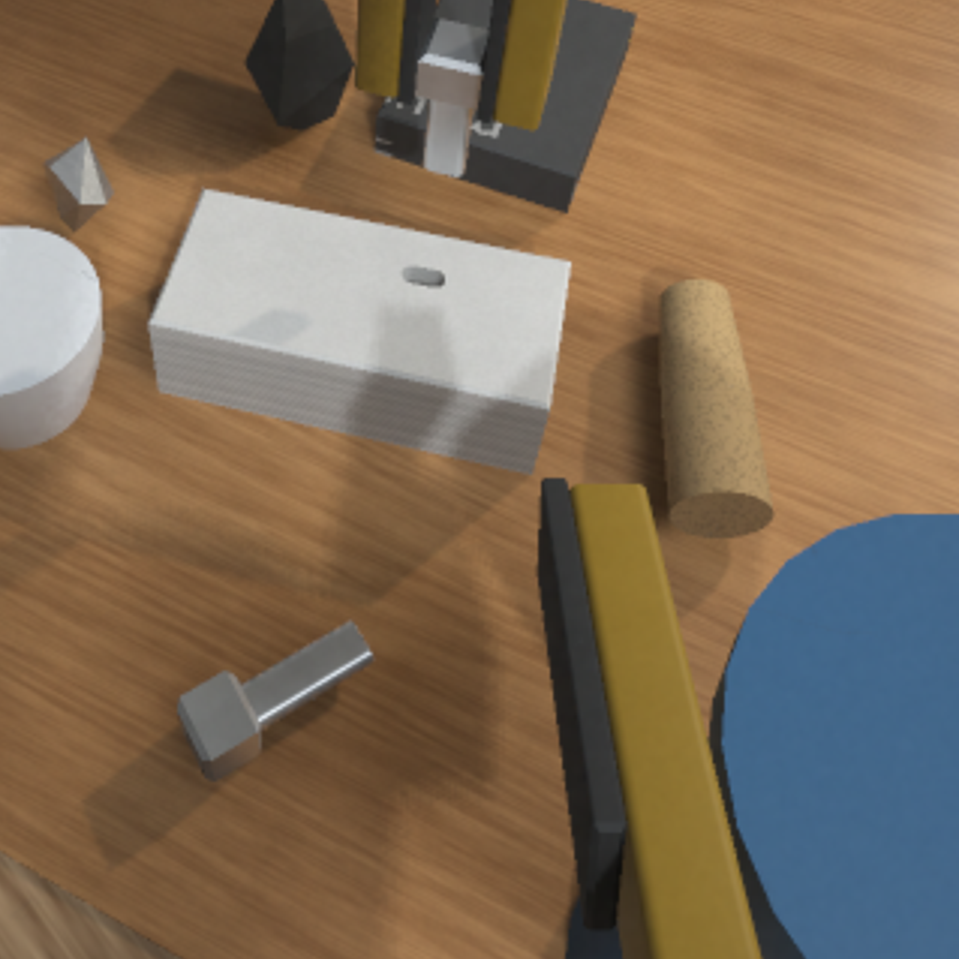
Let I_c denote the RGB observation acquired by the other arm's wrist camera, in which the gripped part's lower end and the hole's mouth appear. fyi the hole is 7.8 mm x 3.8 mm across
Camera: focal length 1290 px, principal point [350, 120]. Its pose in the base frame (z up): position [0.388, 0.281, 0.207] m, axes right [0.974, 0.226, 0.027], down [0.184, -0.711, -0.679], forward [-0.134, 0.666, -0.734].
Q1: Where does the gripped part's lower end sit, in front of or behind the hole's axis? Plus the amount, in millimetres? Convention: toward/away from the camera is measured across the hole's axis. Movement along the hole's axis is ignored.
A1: behind, 9.8 mm

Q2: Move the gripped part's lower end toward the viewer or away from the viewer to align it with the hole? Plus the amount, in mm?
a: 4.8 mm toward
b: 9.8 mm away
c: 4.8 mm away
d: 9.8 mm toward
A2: d
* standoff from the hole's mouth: 18.3 mm

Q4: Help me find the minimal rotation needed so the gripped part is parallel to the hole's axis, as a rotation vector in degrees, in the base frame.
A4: [0, 0, 0]
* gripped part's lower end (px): [443, 167]

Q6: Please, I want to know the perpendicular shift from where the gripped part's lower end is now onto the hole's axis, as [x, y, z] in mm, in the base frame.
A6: [-0.3, -9.9, 0.0]
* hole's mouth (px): [423, 276]
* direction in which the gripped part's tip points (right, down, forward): [-0.03, 0.68, 0.73]
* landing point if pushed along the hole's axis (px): [435, 233]
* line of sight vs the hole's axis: 36°

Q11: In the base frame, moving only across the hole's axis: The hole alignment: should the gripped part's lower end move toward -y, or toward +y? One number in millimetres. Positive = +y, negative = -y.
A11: -9.9

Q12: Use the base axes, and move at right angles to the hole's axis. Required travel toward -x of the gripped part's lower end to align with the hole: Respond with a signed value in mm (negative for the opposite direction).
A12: 0.3

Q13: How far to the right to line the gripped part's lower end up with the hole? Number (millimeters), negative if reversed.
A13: -1.2
